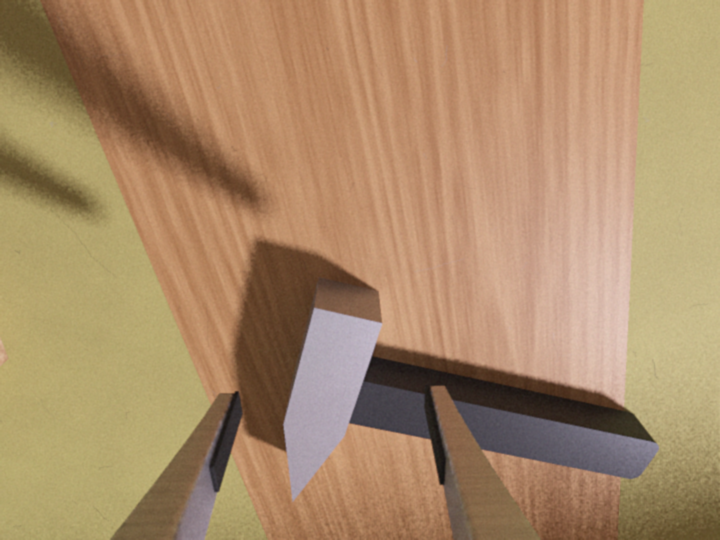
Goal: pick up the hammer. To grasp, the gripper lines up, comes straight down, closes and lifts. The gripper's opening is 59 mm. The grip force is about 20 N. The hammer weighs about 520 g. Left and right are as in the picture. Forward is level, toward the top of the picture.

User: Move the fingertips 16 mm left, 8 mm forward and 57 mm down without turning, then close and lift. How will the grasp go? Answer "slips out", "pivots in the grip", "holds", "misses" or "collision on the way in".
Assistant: collision on the way in

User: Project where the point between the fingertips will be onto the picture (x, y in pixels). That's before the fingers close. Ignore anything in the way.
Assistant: (299, 294)

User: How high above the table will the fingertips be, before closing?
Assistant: 7 mm
